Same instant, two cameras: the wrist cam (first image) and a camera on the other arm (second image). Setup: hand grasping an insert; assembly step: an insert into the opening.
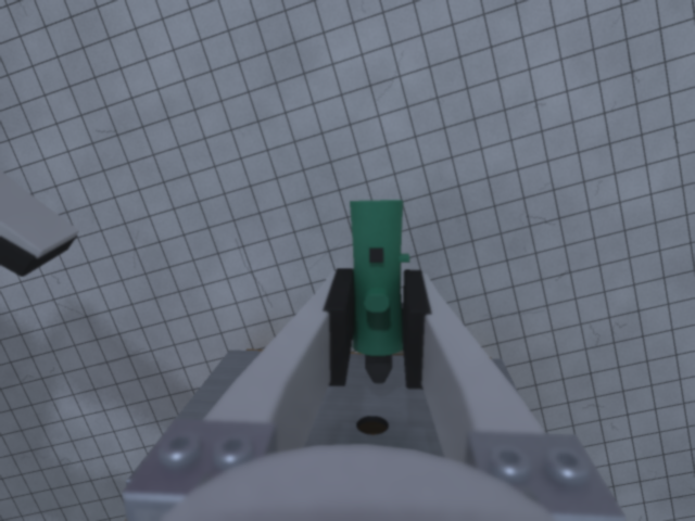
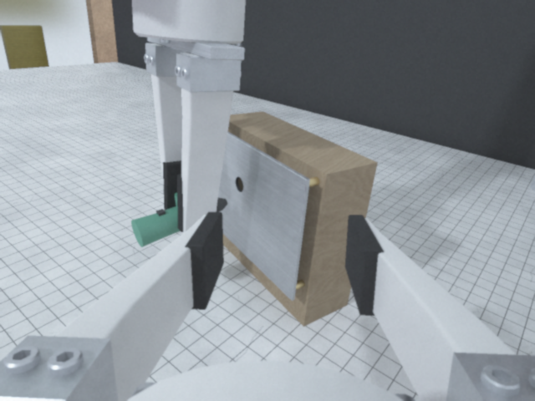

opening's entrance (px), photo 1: (372, 424)
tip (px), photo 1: (378, 381)
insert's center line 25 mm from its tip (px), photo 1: (377, 313)
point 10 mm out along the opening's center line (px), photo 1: (372, 398)
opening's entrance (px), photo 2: (239, 184)
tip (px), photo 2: (225, 201)
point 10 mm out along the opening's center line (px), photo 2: (226, 187)
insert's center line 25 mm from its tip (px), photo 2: (194, 213)
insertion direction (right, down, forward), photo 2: [0.82, -0.21, 0.53]
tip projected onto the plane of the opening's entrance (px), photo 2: (237, 199)
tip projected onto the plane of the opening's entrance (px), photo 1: (378, 405)

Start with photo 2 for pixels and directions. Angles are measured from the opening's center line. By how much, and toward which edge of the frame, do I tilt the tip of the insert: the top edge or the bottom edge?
6° toward the bottom edge

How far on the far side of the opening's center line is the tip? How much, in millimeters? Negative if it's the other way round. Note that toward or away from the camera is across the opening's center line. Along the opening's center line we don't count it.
7.6

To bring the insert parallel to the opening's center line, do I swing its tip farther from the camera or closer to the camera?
farther
